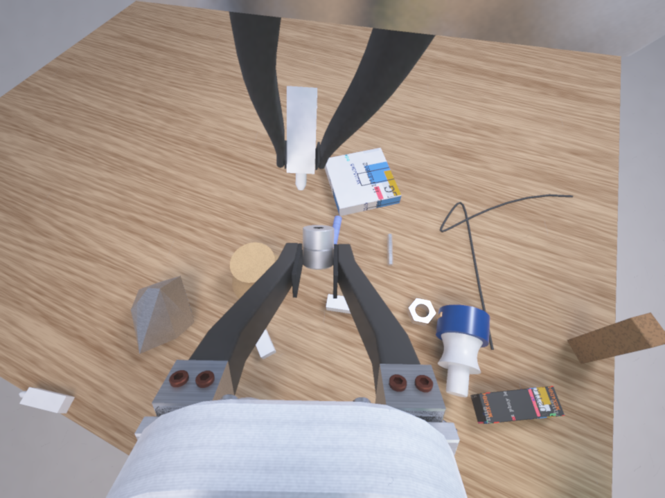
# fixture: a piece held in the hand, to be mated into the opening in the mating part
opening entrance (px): (318, 227)
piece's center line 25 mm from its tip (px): (301, 145)
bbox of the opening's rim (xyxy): [313, 226, 323, 228]
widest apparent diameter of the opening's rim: 11 px
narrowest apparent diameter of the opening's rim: 2 px
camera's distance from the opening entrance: 19.3 cm
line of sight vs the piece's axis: 78 degrees
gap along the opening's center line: 22.7 mm
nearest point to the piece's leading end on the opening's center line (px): (318, 189)
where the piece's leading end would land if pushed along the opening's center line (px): (301, 227)
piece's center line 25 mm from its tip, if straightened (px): (300, 145)
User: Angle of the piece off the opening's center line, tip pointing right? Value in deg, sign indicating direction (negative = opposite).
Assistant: -1
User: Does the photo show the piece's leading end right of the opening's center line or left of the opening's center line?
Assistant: left
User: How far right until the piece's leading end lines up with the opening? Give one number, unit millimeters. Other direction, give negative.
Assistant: +10.6
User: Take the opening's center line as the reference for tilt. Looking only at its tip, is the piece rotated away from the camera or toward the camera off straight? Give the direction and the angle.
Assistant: Away from the camera, 8°
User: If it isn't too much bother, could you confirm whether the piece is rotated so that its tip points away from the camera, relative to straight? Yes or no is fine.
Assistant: Yes
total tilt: 8 degrees
